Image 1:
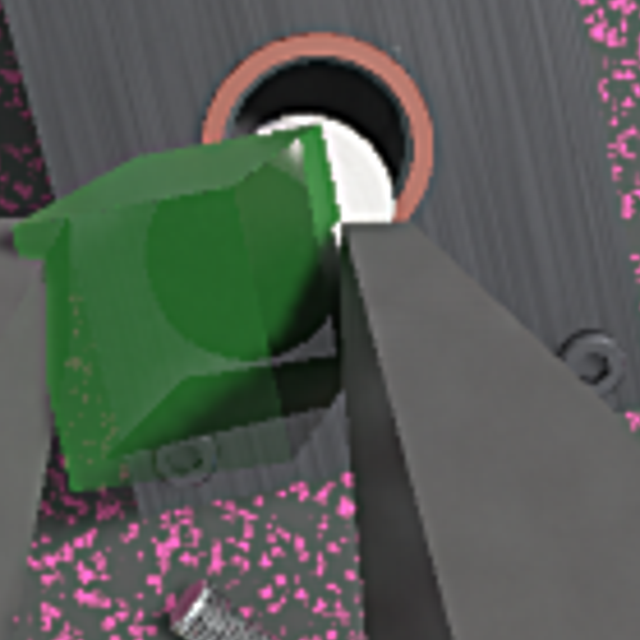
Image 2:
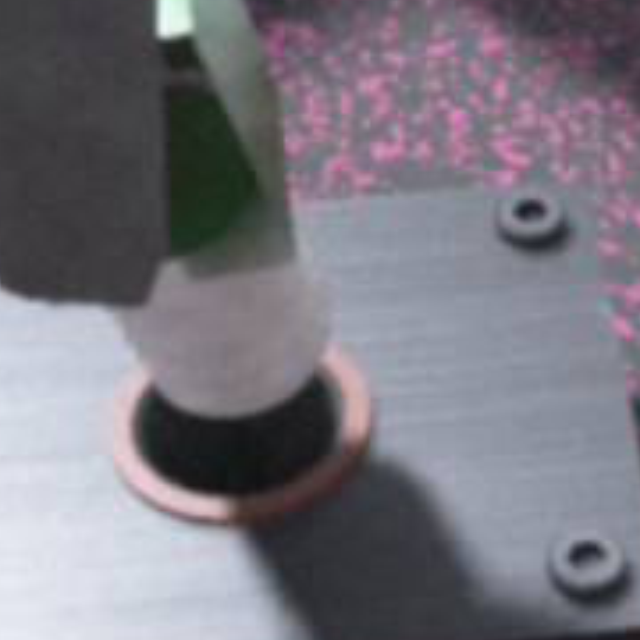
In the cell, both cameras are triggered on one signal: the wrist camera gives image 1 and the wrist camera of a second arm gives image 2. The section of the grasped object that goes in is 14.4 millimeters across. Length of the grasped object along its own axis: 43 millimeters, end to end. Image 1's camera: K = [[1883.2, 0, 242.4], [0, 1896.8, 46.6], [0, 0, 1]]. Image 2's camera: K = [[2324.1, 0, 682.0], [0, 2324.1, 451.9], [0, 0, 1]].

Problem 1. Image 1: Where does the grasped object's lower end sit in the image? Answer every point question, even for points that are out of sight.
(307, 202)
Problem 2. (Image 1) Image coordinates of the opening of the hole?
(317, 149)
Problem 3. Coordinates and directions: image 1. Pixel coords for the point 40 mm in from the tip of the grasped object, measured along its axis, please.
(165, 329)
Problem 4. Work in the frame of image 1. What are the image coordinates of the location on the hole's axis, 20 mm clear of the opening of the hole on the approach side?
(326, 219)
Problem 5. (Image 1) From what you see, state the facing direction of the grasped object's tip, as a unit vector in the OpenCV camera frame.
[0.25, -0.11, 0.96]
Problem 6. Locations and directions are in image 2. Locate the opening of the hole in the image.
(239, 417)
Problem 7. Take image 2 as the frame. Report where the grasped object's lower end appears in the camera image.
(238, 334)
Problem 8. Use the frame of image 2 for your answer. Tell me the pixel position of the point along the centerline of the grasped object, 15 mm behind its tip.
(180, 224)
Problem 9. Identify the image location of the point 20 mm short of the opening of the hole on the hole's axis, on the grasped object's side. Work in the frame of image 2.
(203, 230)
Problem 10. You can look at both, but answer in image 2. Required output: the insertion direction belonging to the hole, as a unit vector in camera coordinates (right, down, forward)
[-0.02, 0.66, 0.76]
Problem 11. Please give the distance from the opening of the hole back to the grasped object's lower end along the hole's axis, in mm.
10.7 mm
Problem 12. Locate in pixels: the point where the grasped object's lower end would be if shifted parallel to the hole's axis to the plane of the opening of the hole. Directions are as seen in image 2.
(256, 429)
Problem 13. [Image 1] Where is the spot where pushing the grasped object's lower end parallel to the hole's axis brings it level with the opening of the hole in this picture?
(304, 166)
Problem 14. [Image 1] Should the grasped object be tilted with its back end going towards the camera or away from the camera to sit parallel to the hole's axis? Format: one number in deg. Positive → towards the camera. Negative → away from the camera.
-7
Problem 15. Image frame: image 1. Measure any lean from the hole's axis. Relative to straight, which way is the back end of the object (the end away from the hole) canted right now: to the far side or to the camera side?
Camera side
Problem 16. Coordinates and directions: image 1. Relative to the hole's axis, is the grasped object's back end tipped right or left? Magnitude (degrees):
Left, 13°
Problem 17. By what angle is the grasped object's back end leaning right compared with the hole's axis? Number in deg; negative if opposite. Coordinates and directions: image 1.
-13
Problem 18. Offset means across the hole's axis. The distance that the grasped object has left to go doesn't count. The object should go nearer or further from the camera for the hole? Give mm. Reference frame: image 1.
Nearer, 1.4 mm.
